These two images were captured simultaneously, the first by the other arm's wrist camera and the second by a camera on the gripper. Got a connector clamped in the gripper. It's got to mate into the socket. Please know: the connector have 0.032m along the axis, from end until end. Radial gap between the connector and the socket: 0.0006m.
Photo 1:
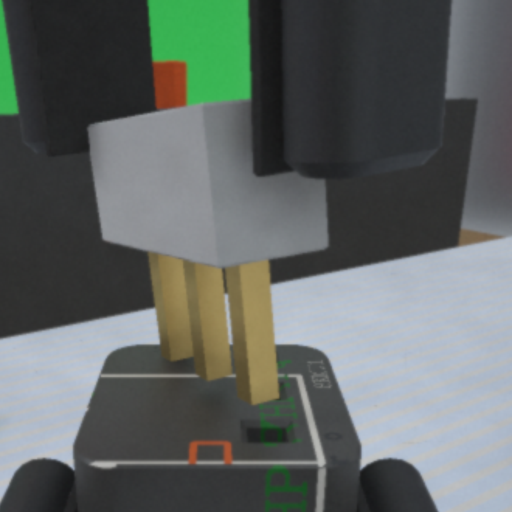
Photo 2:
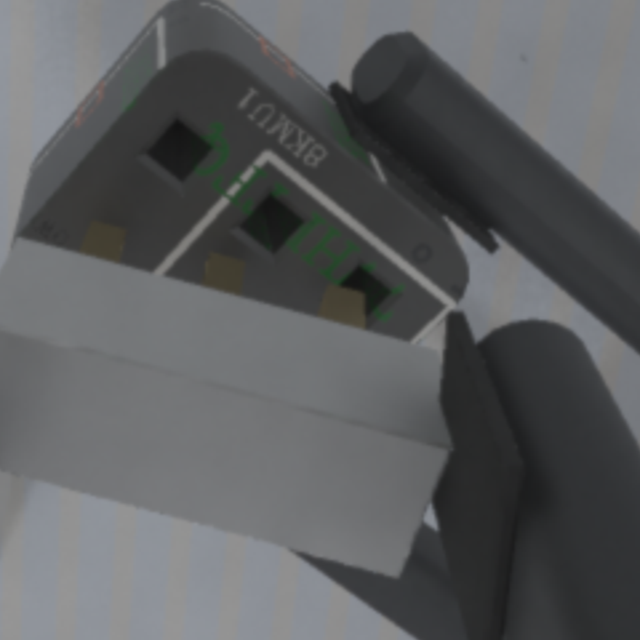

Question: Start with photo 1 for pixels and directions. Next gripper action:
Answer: Tilt the connector's tail end 6° right and 4° toward the camera, pivoting on its leading end. Twist it 26° clockwise, as seen from its tail end. Shift the connector 6.3 mm right and 0.9 mm toward the camera. Then push it straight in.

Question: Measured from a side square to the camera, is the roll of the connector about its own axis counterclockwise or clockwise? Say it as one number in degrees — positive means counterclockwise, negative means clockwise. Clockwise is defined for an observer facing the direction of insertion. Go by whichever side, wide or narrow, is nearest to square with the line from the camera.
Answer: 24

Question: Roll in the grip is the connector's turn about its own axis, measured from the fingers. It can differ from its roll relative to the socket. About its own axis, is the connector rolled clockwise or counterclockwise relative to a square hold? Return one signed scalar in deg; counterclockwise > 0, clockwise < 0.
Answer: -14
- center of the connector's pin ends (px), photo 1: (213, 374)
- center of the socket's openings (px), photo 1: (262, 391)
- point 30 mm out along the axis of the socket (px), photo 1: (268, 148)
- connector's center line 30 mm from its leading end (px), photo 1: (187, 131)
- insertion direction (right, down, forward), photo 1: [0.00, 0.91, 0.42]
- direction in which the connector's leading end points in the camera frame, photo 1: [0.10, 0.93, 0.35]
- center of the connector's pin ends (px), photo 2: (223, 272)
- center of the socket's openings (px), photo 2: (272, 226)
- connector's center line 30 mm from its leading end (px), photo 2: (195, 438)
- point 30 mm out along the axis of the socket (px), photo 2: (305, 372)
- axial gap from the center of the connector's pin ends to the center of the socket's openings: 1.8 mm
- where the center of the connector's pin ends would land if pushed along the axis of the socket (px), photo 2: (222, 265)
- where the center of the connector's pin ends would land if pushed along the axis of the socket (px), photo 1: (214, 387)

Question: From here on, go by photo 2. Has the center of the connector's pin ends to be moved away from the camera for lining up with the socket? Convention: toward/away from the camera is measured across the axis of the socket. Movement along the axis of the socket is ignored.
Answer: no
